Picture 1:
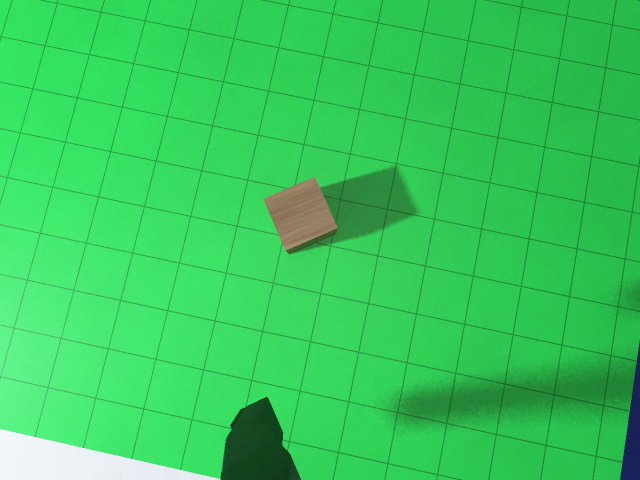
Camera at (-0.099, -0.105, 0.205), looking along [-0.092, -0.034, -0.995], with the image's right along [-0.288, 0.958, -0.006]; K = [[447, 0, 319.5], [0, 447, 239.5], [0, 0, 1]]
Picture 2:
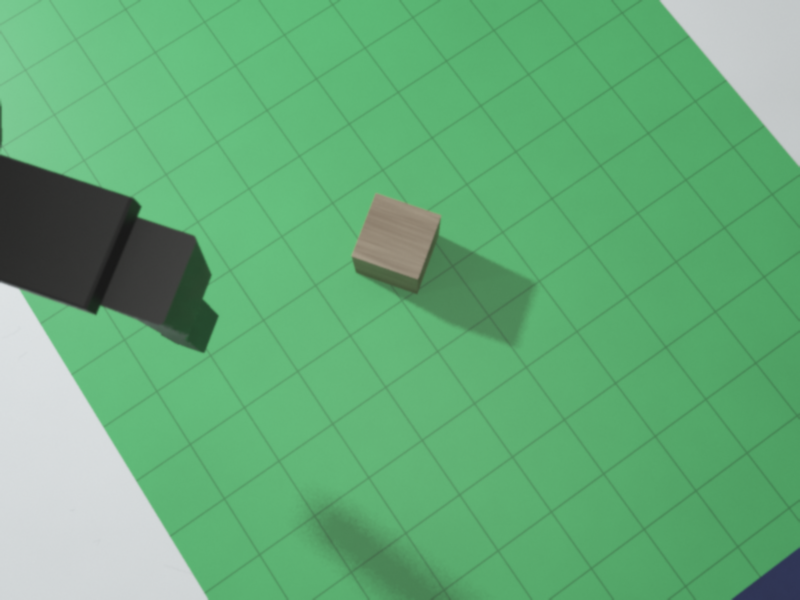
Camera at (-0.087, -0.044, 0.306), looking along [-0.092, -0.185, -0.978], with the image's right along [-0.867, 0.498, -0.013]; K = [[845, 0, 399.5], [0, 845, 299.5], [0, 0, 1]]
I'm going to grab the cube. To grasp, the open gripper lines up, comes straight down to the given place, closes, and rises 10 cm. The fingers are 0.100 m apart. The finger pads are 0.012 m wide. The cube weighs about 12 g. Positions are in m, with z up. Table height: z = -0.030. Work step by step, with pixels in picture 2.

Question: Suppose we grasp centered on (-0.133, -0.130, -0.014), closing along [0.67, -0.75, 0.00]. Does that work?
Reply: Open fingertips: (284, 188) and (525, 264)
Their height above the table: 0.016 m
Way in: clear.
The fingers overlap it by 0.011 m from their tips.
Width at the pads: 0.026 m
Once gripped, the pads press on it head-on.
Weight: about 12 g
Center of mass: (397, 245), 0.009 m horizontally from the middle of where it's gripped
The pads can hold that.
Answer: Yes.
